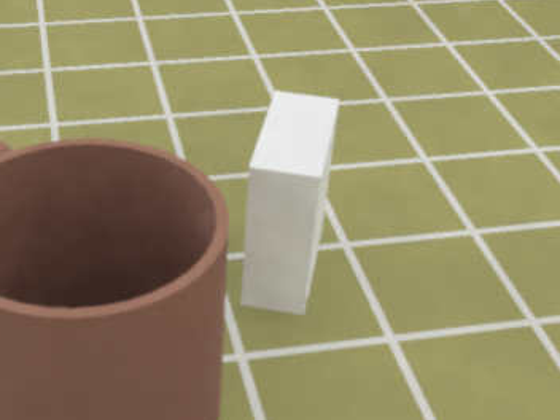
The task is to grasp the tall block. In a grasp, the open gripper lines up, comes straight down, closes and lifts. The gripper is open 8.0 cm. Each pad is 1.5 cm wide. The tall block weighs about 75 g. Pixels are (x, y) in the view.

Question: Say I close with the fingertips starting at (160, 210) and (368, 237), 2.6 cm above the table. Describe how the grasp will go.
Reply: It's held firmly, and lifts cleanly.
